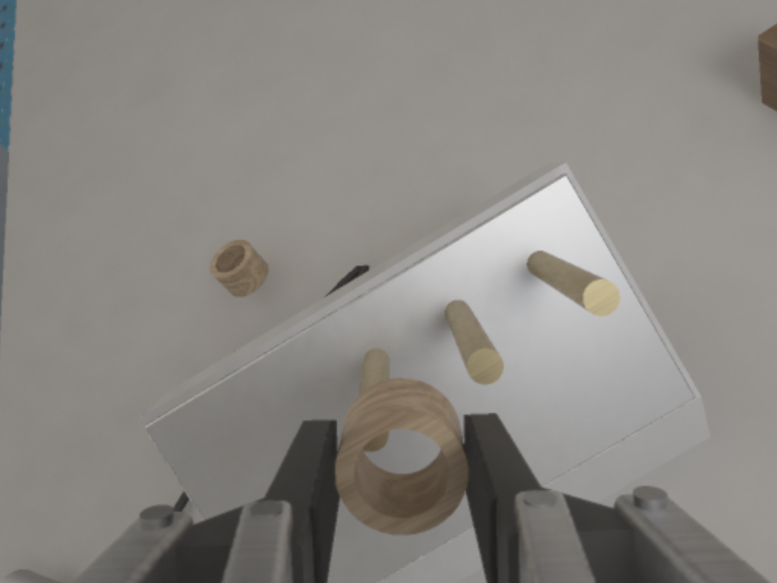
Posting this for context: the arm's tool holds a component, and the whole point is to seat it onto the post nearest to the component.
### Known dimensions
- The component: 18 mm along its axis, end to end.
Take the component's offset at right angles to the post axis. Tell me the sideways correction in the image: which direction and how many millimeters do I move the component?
Left, 7 mm
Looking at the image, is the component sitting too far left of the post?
No
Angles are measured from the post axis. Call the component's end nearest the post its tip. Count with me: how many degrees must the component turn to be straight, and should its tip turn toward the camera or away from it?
5 degrees, away from the camera.
